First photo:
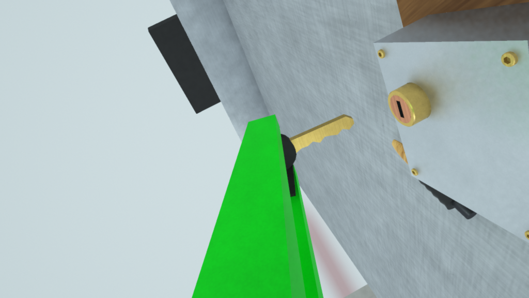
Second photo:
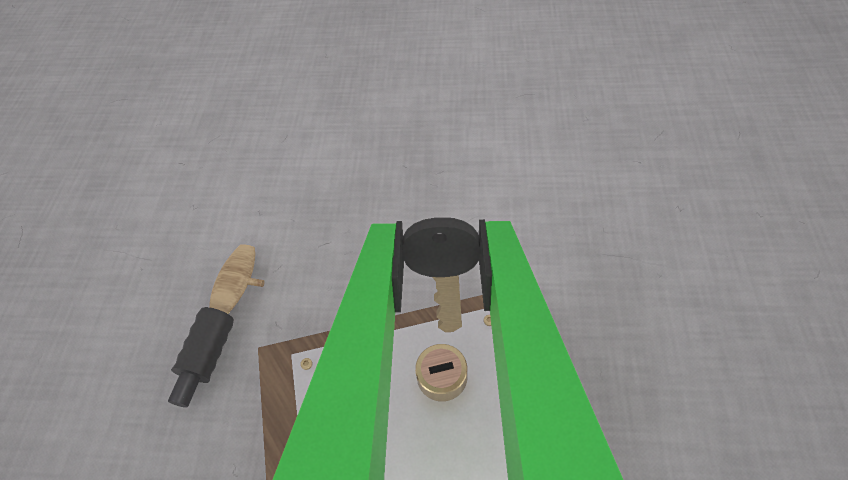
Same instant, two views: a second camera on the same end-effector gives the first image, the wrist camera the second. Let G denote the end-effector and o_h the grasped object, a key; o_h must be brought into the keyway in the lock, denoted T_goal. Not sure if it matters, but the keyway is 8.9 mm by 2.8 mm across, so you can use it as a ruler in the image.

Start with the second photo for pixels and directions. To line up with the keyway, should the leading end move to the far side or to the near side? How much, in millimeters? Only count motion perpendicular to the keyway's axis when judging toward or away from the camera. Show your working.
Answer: The second photo: leading end at x=449, y=329, keyway at x=441, y=367
The first photo: leading end at x=352, y=119, keyway at x=400, y=109
Let g be the gap along the axis, d the offset away from the second photo's camera, and s the offset to the right in the second photo
s ≈ 3.8 mm
In the second photo it looks 12.1 mm out along the axis: 0.34 g + 0.94 d - 0.03 s = 12.1
In the first photo it looks 20.2 mm out along the axis: 0.89 g + 0.37 d - 0.28 s = 20.2
Solving: g = 21.8 mm, d = 5.1 mm
Answer: 5.1 mm to the near side
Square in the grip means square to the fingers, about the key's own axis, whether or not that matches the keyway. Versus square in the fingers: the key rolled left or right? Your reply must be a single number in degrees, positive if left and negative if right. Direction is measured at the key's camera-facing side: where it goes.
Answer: 0
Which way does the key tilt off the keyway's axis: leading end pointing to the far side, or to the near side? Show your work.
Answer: Leading end at x=449, y=329
50 mm back along its center line: x=438, y=225
If it were straight, that would be at x=444, y=248
The difference has a component of 24.4 px to the far side
At about 3.24 px/mm, that's 24.4 / 3.24 = 7.5 mm
Its rear end leans asin(7.5 / 50) = 9° that way, so its leading end points to the near side
Answer: near side
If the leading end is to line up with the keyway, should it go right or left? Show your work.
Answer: Leading end at x=449, y=329, keyway at x=441, y=367
Gap along the axis ≈ 21.8 mm
Pushed straight in, it lands at x=450, y=353
Its miss has a component of 10.6 px right
Scale that way ≈ 2.78 px/mm
Offset = 10.6 / 2.78 = 3.8 mm
Answer: left
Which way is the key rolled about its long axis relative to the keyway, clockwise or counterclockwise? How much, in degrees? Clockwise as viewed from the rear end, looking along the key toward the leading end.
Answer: 13° clockwise
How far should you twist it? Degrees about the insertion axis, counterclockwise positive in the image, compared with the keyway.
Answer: +13
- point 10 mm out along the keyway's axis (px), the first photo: x=382, y=119
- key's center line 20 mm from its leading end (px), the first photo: x=313, y=137
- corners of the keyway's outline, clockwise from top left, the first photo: x=396, y=100, x=399, y=101, x=404, y=118, x=400, y=116
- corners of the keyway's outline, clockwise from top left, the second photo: x=428, y=367, x=452, y=361, x=454, y=368, x=430, y=374
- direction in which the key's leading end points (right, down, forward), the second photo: [0.09, 0.66, 0.75]
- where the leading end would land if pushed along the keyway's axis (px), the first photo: x=392, y=99
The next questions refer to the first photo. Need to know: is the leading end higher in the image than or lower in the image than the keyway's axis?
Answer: higher
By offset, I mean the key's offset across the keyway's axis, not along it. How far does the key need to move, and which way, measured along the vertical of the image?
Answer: 6.1 mm toward the bottom
